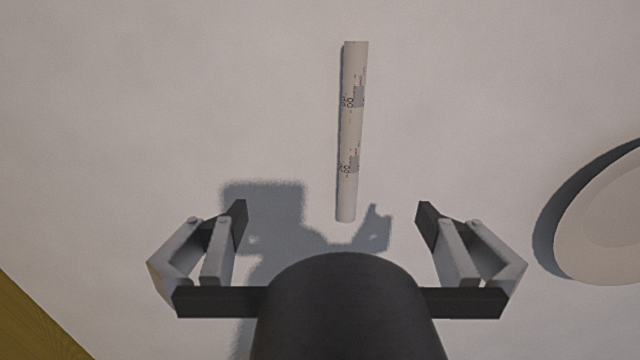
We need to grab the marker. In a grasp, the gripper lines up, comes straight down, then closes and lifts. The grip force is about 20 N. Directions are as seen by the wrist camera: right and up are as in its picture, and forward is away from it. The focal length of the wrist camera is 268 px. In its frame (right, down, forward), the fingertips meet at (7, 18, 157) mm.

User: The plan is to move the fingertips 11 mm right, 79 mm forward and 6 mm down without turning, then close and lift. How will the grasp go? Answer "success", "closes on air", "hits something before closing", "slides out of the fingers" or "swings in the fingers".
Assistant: success

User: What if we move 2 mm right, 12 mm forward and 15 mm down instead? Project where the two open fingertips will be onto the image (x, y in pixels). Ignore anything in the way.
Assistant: (255, 231) and (412, 232)

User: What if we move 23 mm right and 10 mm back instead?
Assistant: (284, 212) and (463, 213)

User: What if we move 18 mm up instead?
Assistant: (247, 178) and (416, 180)

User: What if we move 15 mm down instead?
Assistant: (247, 235) and (416, 236)

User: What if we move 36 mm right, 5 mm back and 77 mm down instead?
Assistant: (309, 346) and (483, 346)

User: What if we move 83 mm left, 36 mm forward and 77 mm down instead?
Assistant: (145, 311) and (283, 312)

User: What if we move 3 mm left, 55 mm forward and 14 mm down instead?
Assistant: (263, 220) and (388, 221)

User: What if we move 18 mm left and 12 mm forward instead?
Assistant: (224, 208) and (381, 209)
